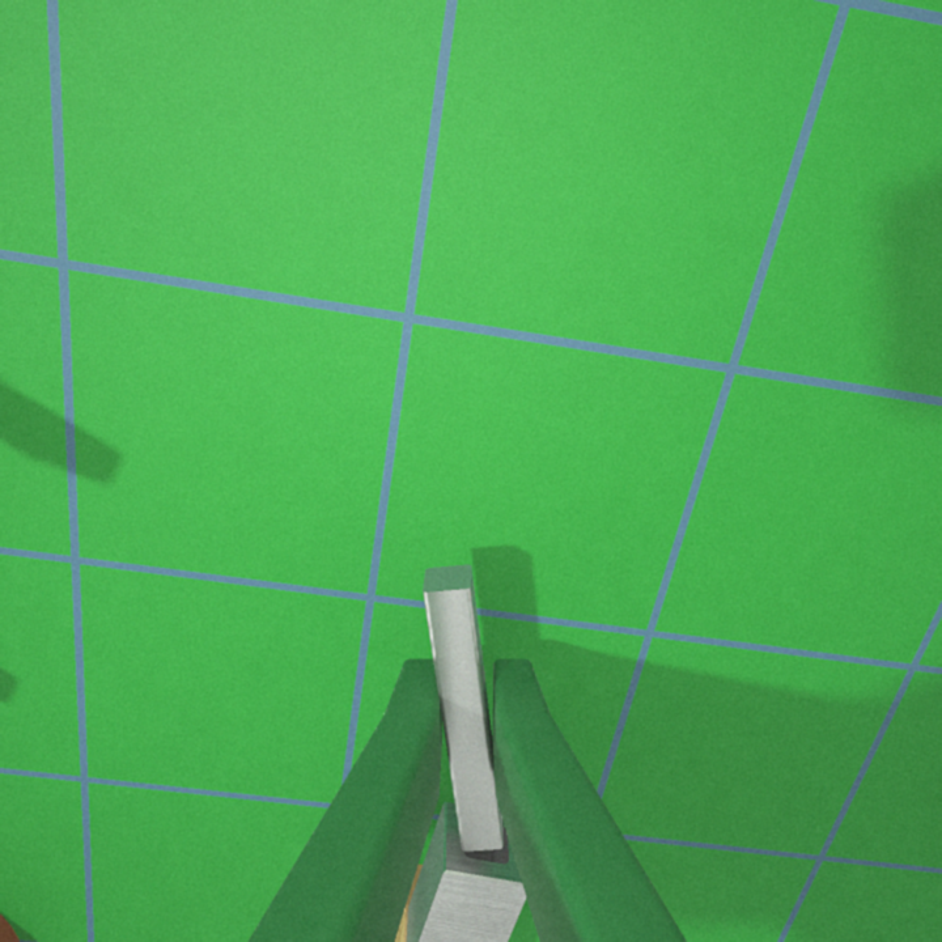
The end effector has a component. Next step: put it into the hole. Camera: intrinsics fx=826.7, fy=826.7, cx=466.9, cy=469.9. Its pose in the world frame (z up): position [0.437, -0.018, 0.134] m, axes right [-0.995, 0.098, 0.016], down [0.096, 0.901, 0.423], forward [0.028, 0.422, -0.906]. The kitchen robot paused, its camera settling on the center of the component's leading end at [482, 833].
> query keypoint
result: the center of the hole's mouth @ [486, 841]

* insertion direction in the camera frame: [-0.26, 0.88, 0.41]
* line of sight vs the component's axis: 43.3°
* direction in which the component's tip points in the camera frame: [0.11, 0.91, 0.39]
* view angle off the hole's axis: 43.6°
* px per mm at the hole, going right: 5.3
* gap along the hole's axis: 3.0 mm
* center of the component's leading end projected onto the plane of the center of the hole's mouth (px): [478, 844]
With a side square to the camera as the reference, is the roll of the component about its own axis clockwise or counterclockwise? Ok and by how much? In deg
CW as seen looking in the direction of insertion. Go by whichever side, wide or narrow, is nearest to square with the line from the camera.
clockwise, 6.3°
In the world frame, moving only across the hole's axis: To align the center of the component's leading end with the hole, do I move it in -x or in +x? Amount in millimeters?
-x, 1.5 mm
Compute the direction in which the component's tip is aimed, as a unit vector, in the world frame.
[-0.01, 1.00, 0.03]
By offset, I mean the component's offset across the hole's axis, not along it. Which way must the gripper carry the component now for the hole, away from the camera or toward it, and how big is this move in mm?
Away from the camera, 1.4 mm.
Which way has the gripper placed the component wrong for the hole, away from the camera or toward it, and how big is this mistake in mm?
Toward the camera, 1.4 mm.
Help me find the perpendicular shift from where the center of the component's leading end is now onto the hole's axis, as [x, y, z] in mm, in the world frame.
[-1.5, 0.6, -1.0]
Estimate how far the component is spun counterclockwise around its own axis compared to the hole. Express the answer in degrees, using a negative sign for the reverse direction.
-2.1
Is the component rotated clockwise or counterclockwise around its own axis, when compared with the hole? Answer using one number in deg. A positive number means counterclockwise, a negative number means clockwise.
-2.1
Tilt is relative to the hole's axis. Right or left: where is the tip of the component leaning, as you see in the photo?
right
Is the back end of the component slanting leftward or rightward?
It slants leftward.
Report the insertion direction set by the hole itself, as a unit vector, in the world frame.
[0.35, 0.94, 0.00]
